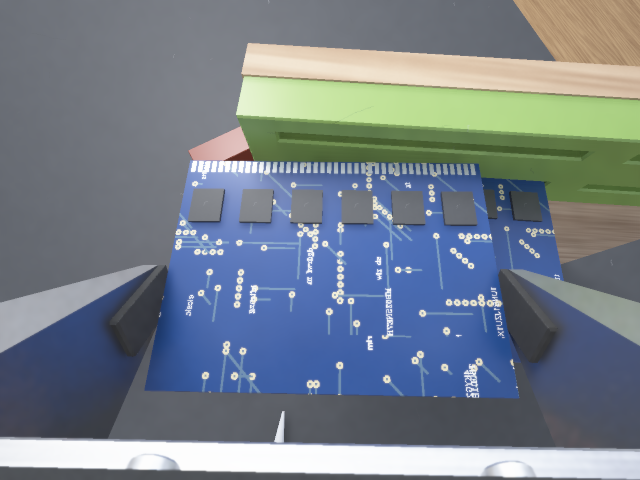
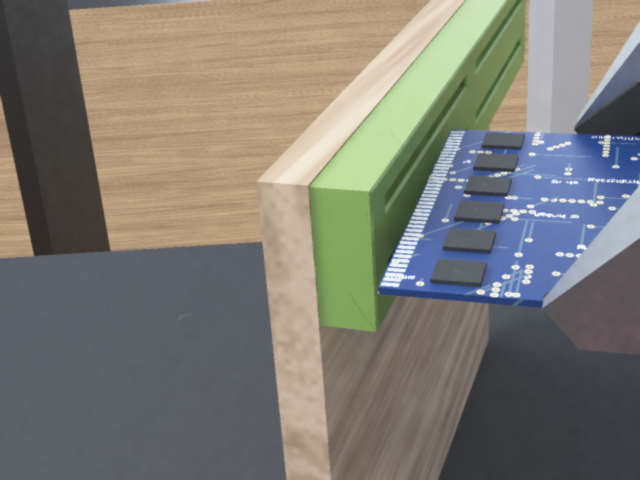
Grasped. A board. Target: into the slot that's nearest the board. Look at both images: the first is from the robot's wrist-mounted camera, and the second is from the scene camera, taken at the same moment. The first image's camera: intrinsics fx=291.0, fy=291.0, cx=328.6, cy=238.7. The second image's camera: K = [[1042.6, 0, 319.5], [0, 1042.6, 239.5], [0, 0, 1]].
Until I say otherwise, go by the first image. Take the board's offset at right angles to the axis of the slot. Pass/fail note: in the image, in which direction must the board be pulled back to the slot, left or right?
Right
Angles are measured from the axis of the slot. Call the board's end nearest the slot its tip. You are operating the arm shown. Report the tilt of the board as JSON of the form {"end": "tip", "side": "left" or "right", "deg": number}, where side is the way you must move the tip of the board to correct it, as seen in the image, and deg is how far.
{"end": "tip", "side": "right", "deg": 3}
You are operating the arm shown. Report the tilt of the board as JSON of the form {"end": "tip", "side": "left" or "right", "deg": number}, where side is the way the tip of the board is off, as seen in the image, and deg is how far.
{"end": "tip", "side": "left", "deg": 3}
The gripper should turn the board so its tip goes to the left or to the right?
So the tip goes to the right.
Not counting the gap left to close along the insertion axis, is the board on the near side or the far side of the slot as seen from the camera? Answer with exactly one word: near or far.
far
